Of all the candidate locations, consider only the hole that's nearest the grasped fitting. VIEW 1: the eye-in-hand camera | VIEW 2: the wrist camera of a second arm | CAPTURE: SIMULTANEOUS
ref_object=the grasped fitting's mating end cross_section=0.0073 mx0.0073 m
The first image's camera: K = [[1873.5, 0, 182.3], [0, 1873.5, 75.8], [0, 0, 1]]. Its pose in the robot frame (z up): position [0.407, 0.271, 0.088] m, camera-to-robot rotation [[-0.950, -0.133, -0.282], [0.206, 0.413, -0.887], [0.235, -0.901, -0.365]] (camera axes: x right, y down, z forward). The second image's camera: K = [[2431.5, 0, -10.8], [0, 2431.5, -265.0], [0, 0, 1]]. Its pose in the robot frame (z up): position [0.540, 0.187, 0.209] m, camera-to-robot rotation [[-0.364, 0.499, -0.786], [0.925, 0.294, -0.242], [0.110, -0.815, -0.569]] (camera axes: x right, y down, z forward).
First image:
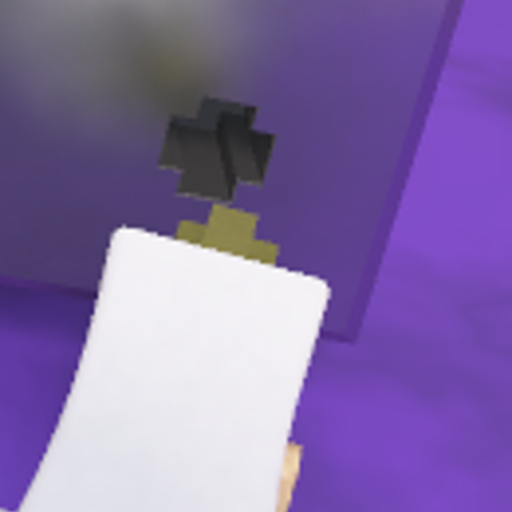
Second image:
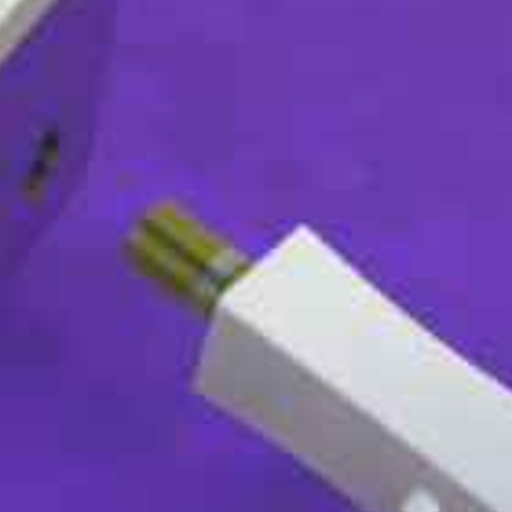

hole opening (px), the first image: (217, 151)
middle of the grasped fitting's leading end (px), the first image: (225, 250)
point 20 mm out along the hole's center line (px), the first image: (244, 276)
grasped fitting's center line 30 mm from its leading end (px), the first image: (158, 492)
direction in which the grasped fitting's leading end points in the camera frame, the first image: [0.15, -0.38, 0.91]
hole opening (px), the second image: (42, 162)
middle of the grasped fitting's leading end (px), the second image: (145, 229)
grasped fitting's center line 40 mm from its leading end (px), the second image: (469, 476)
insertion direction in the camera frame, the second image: [-0.87, -0.36, 0.34]
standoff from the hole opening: 12.4 mm
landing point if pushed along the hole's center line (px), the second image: (39, 178)
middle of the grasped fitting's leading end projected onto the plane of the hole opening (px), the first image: (209, 175)

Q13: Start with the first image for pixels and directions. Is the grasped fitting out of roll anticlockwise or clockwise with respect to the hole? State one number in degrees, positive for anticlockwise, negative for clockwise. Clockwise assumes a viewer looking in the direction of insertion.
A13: +1

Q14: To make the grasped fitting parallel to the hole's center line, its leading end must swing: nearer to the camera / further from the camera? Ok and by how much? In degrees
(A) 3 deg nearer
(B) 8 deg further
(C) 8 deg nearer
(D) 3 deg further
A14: A

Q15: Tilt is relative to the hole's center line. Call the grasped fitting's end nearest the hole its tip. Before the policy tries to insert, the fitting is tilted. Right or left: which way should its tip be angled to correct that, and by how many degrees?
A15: Left, 13 degrees

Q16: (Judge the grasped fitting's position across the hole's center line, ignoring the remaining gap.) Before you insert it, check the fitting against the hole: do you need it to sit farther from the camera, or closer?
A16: Closer

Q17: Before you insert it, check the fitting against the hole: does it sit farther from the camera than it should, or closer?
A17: Farther

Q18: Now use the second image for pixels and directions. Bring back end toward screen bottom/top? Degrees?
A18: Toward screen top, 11°
